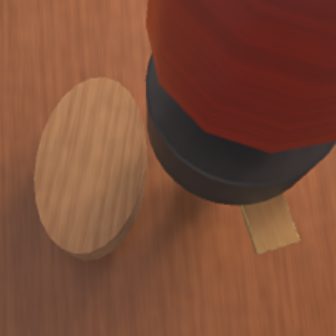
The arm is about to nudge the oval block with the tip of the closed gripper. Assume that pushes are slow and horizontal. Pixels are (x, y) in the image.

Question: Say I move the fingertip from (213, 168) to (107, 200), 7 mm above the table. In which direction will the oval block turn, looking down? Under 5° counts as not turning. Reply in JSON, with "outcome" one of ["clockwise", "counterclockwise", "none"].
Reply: {"outcome": "clockwise"}

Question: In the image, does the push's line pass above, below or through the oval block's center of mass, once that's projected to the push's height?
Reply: Below it

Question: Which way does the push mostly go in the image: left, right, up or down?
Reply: left
